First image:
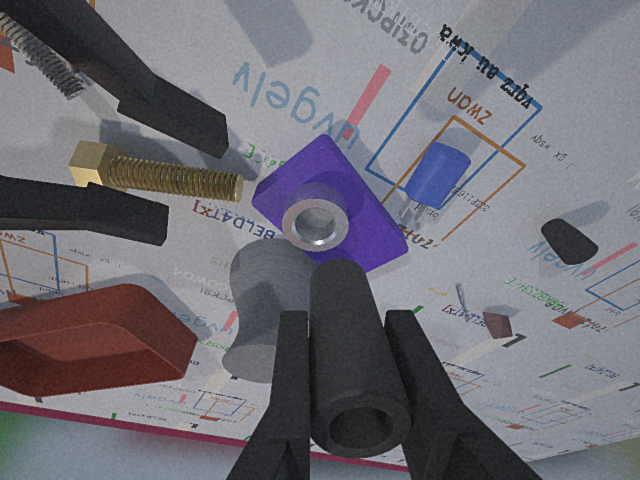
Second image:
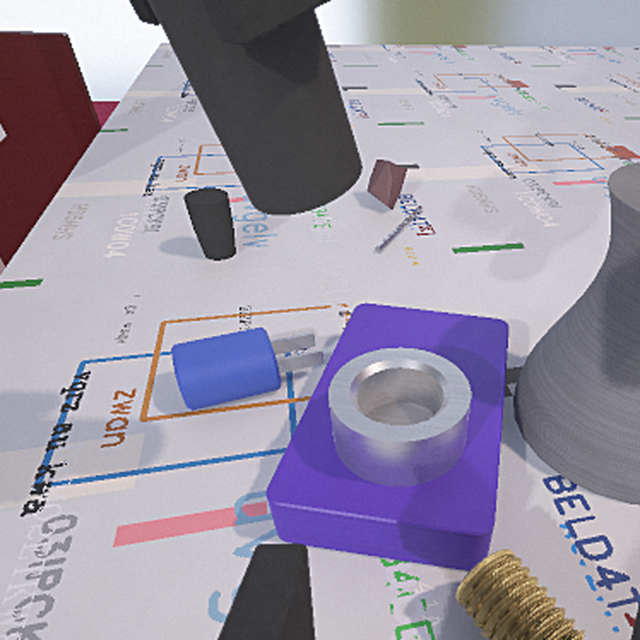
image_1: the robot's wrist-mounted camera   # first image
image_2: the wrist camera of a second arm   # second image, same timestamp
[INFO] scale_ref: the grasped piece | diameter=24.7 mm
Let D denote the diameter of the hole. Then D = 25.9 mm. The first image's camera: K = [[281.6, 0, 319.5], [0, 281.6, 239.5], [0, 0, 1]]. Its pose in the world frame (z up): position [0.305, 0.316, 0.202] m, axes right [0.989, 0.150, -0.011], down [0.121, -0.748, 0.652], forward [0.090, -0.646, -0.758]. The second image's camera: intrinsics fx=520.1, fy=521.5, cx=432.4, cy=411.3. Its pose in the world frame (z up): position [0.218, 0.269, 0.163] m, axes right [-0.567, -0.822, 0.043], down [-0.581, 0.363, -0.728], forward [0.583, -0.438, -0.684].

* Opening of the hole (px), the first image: (315, 227)
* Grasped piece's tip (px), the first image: (338, 283)
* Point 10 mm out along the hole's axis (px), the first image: (314, 237)
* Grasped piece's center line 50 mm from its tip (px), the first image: (354, 387)
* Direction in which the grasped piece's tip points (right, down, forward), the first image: [-0.03, -0.41, 0.91]
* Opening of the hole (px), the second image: (400, 390)
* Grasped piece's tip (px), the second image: (306, 180)
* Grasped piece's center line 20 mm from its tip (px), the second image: (263, 76)
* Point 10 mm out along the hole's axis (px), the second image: (400, 363)
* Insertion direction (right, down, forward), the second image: [-0.04, 0.73, 0.68]
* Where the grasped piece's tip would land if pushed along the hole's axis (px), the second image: (331, 394)
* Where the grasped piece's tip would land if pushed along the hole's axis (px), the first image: (334, 205)
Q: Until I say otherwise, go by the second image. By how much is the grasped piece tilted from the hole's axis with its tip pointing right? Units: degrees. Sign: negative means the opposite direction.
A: 14
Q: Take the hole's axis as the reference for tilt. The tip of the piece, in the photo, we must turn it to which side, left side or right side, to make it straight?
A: left
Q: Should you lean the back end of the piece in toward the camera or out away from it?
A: away
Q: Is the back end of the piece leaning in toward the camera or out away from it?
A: toward
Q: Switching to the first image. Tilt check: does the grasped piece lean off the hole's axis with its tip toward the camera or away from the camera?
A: Away
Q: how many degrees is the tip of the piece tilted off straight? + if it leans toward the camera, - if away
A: -16°
